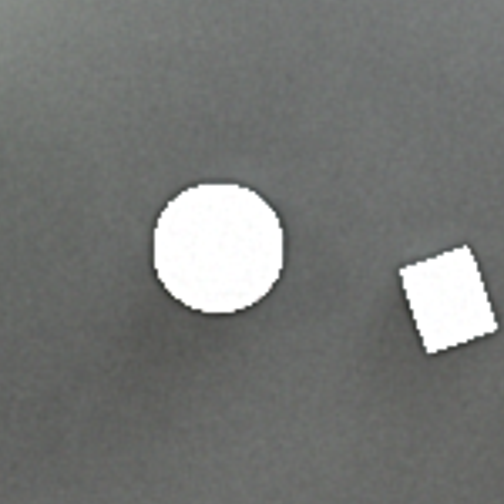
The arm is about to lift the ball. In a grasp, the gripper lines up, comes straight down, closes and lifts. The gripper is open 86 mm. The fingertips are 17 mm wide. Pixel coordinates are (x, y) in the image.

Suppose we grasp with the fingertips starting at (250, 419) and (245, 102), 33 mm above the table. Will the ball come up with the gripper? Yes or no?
No
